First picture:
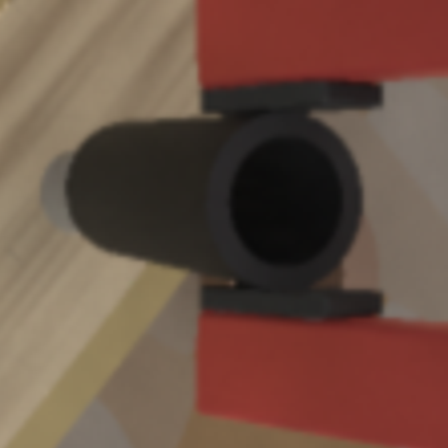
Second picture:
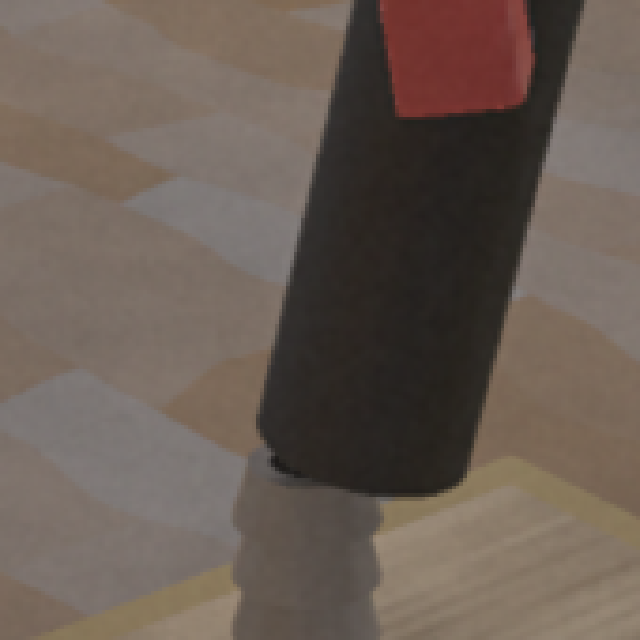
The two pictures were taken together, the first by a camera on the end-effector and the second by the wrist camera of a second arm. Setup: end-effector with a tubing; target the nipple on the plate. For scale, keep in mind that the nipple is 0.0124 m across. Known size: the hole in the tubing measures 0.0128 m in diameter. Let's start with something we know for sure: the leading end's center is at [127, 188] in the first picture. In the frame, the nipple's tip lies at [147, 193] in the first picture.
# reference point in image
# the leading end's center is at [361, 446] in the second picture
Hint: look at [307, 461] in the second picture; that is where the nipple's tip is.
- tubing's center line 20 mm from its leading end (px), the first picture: [182, 193]
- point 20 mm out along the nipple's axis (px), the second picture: [309, 227]
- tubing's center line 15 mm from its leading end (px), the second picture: [402, 275]
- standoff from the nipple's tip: 1.9 mm
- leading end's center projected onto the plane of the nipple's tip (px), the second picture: [361, 468]
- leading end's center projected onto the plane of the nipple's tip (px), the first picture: [120, 188]
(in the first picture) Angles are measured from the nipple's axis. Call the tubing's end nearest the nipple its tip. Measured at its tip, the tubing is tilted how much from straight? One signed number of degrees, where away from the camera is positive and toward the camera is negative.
+12°
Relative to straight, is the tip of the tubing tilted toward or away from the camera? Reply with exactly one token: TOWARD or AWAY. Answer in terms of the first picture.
AWAY
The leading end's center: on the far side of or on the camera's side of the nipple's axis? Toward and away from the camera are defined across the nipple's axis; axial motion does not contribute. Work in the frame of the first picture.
camera's side
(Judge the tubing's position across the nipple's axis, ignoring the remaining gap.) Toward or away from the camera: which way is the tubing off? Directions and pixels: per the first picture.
Toward the camera
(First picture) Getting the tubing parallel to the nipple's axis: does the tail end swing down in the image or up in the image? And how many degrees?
1 deg up
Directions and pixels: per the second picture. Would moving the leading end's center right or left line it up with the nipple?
left
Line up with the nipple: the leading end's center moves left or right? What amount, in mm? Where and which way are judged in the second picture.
4.3 mm left
